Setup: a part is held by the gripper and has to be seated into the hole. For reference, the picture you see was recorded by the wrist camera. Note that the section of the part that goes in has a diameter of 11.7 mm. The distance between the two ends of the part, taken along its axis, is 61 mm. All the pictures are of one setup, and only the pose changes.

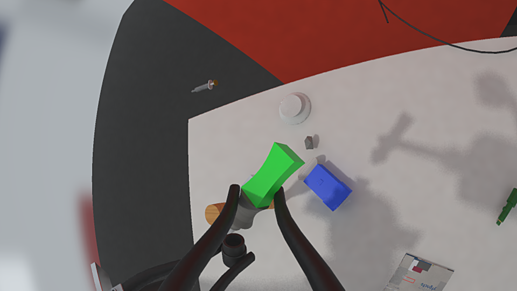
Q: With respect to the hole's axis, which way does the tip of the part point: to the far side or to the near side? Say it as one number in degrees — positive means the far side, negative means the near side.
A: 5
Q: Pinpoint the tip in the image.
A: [233, 223]
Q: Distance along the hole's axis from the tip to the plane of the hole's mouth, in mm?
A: 19.6 mm

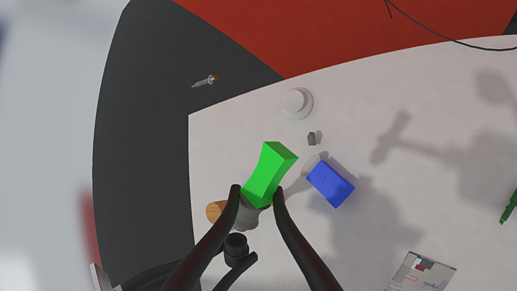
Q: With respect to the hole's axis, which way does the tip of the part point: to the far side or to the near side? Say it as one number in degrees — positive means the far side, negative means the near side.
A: 4
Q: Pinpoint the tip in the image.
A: [239, 225]
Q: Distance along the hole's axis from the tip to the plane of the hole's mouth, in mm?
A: 13.6 mm

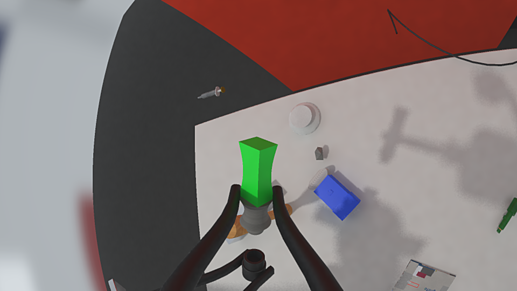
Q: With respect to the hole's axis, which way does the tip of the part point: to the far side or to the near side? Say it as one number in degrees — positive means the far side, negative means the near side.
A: 0
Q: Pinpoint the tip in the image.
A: [255, 229]
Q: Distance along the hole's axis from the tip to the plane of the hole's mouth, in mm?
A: 29.5 mm

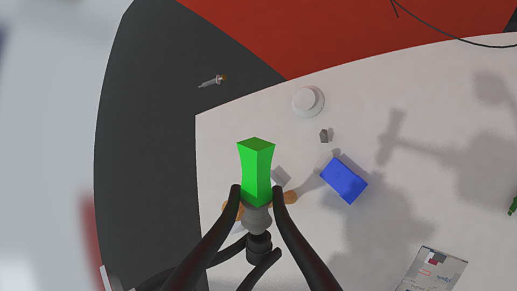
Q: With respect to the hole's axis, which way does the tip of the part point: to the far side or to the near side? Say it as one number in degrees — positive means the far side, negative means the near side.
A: 1
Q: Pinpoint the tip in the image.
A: [256, 229]
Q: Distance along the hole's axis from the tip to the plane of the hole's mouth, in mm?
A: 5.2 mm

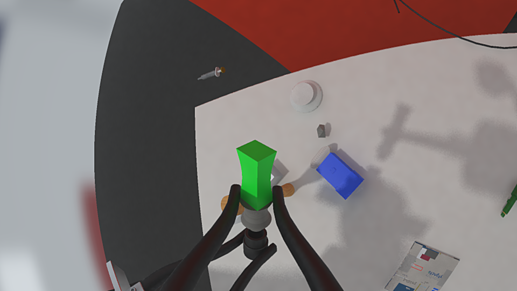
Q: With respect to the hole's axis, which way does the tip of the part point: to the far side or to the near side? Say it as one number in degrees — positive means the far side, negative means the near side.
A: 6
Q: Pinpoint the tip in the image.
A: [256, 225]
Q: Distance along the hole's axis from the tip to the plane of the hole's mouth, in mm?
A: 9.7 mm

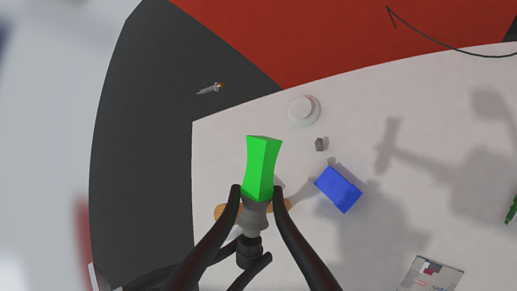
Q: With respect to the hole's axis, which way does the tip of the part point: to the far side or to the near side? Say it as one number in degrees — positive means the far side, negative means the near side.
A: -9
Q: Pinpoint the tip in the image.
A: [251, 232]
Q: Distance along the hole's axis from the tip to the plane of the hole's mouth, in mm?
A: 7.7 mm

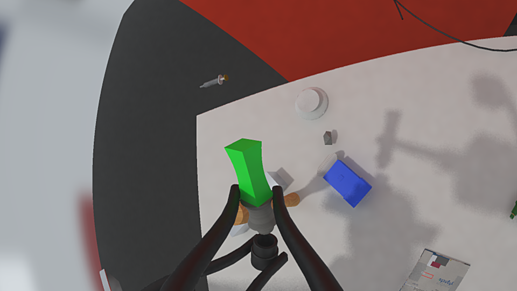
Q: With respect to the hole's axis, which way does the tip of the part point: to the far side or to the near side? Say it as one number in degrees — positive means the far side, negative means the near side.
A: 1
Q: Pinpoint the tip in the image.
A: [265, 228]
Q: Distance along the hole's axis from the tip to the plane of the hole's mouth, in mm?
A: 5.7 mm

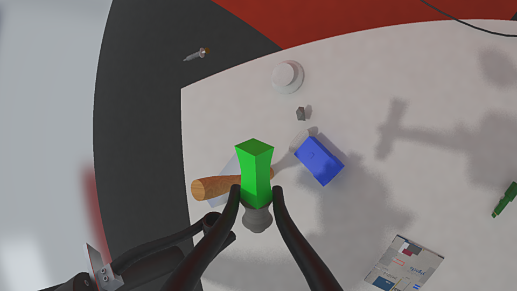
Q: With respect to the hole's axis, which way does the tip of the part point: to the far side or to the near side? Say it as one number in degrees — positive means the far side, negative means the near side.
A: -5
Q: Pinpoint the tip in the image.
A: [257, 227]
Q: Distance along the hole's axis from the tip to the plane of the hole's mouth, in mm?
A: 2.7 mm
